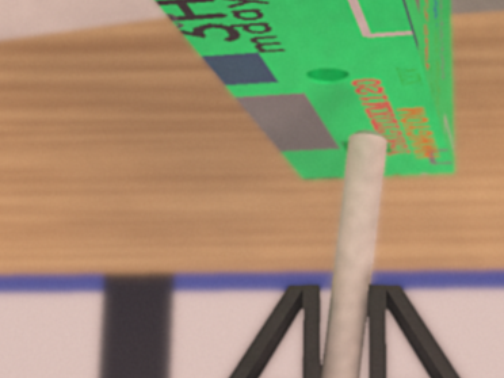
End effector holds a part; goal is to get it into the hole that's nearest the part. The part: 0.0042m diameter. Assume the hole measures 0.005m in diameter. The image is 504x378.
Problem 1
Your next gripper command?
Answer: Swing the part's back end 7 degrees to the right, pivoting on its tip. Shift the part 0.0047 m to the left and 0.0072 m further from the camera. Then push it straight in.
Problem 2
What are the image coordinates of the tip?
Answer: (368, 133)
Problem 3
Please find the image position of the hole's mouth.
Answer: (327, 76)
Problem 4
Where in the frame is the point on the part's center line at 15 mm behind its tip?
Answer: (353, 266)
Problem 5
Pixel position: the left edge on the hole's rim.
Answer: (306, 76)
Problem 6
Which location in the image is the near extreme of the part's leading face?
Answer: (369, 129)
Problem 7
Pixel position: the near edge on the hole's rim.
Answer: (327, 68)
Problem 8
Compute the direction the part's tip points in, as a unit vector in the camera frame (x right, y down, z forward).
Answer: [0.12, -0.96, 0.25]
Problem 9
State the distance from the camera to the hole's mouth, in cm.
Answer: 13.3 cm
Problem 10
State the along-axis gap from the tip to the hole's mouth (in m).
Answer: 0.0094 m
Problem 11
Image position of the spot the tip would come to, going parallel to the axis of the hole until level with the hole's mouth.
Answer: (368, 54)
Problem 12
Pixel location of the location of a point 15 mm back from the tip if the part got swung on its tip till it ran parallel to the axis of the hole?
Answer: (369, 267)
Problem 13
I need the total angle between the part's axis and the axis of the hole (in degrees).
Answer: 7 degrees
